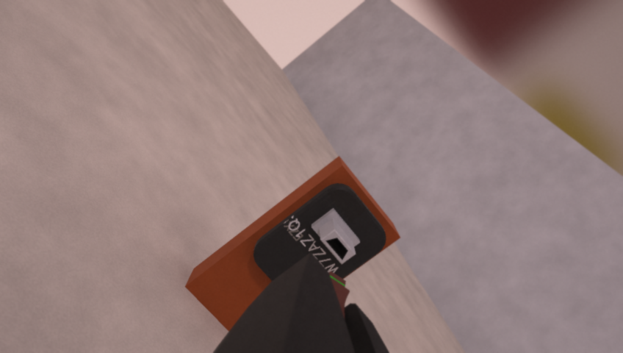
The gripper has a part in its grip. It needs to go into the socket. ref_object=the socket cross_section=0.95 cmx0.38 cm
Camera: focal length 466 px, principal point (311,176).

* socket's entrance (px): (338,247)
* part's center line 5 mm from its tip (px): (335,282)
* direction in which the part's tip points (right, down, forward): [0.11, 0.01, 0.99]
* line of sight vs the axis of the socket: 25°
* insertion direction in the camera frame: [-0.02, -0.27, 0.96]
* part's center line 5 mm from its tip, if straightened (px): (337,287)
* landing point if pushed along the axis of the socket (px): (332,256)

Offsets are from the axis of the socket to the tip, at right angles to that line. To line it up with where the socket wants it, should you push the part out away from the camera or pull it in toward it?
Pull in

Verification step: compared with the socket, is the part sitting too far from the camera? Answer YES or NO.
YES

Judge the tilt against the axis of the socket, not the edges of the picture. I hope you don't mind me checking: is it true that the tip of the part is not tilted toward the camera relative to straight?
Yes

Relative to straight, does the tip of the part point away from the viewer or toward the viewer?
away

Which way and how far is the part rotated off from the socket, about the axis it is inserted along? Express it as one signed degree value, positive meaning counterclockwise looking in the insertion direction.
+20°

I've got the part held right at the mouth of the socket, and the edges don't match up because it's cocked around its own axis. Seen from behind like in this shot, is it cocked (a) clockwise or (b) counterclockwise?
b

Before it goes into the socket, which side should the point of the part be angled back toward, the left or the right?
It should be angled back toward the left.
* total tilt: 18°
